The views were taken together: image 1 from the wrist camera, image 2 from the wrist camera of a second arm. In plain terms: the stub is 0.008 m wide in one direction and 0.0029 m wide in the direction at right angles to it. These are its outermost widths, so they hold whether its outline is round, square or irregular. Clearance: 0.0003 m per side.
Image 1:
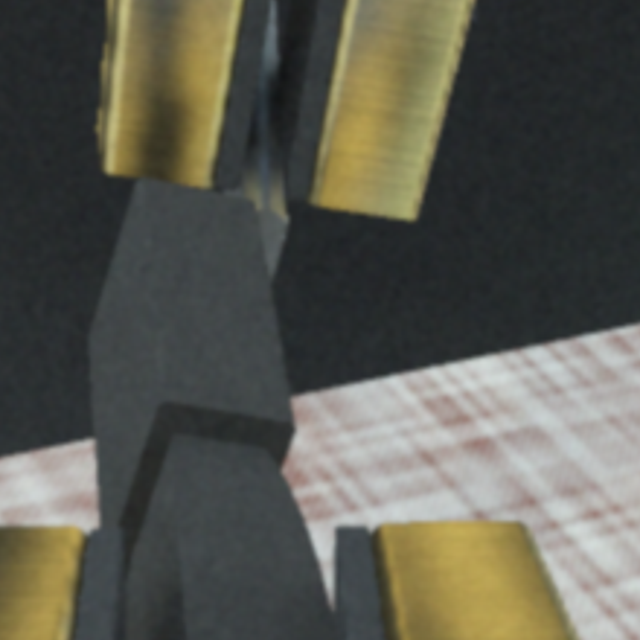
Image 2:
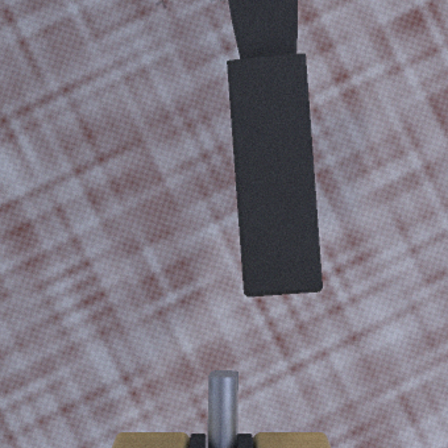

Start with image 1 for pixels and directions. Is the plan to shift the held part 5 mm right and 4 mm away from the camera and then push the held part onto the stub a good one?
Not yet. Swing the held part's tail end 5° left and 2° towards the camera, pivoting on its leading end. Twist it 3° counterclockwise, as seen from its tail end. Then make that move, and slide it straight on.
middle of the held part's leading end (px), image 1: [170, 270]
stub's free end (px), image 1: [255, 260]
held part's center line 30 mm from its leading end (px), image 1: [208, 598]
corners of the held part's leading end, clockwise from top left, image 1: [137, 173], [257, 198], [201, 361], [86, 341]
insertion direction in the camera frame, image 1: [-0.04, -0.52, 0.85]
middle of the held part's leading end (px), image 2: [285, 294]
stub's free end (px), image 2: [223, 373]
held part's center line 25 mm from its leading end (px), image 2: [267, 47]
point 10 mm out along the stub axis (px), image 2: [225, 278]
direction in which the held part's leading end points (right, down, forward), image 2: [0.07, 1.00, 0.00]
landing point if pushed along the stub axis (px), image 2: [284, 377]
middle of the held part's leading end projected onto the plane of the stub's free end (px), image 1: [173, 203]
